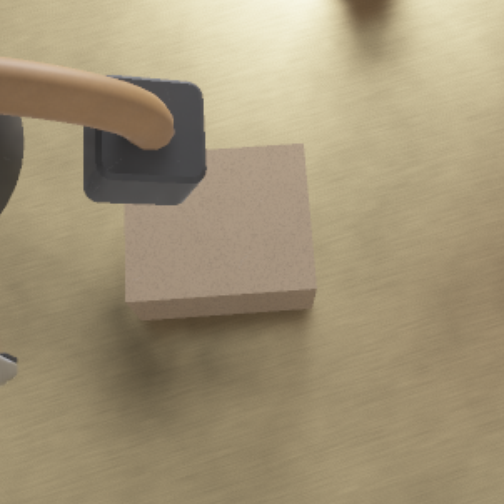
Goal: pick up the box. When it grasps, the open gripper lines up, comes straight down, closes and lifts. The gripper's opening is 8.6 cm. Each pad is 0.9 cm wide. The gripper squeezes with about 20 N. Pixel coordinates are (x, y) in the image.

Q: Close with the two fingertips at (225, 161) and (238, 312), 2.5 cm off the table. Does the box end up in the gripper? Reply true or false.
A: true
